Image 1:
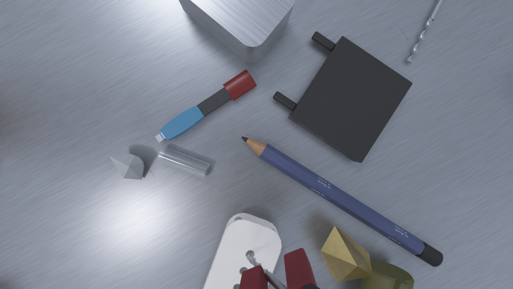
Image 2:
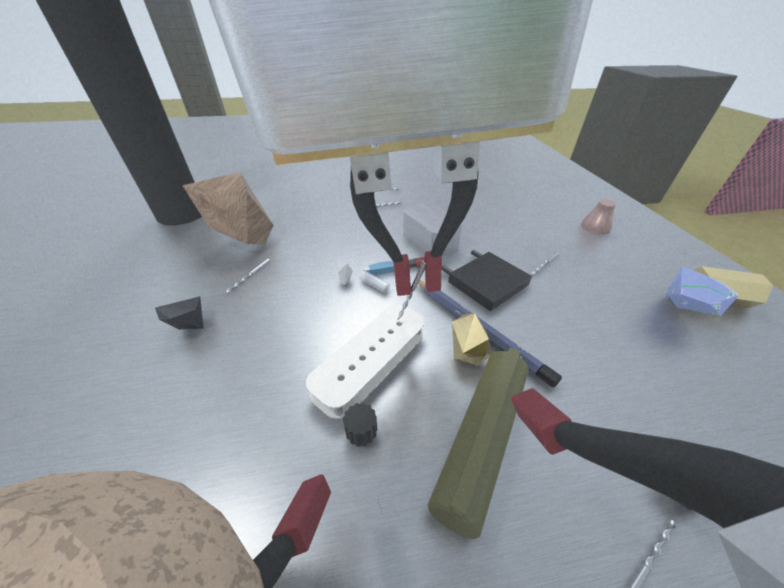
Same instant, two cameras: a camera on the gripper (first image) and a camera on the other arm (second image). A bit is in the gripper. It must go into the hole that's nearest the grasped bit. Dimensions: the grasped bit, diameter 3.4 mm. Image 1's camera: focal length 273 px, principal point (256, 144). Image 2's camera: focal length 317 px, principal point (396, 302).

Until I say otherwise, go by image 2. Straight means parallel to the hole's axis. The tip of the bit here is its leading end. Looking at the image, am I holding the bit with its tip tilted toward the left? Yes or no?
Yes

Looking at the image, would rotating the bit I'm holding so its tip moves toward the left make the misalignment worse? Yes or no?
Yes

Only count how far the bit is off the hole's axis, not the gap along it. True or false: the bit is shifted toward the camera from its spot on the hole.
False

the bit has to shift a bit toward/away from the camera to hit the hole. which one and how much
toward, 1 mm
